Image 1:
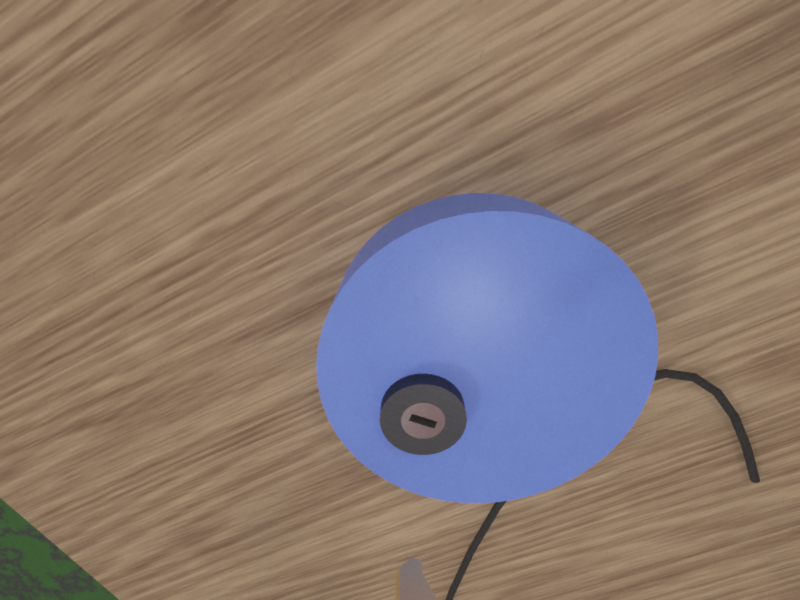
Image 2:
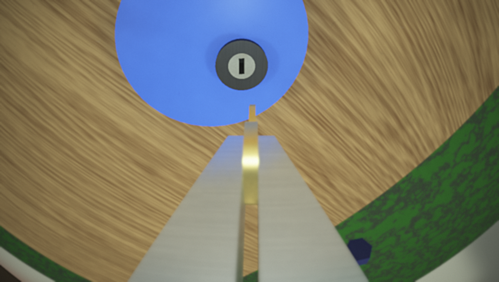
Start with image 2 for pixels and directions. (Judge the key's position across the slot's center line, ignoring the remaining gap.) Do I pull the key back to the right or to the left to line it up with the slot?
left

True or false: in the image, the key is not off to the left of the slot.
True

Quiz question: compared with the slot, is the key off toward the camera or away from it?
Away from it

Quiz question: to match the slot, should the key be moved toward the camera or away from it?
Toward it

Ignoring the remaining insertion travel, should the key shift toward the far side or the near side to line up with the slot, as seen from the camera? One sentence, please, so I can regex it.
It should shift toward the near side.

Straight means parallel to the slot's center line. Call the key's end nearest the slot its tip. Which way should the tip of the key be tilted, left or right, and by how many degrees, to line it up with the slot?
Left, 4 degrees

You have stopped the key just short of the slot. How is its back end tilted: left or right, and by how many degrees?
Left, 4°
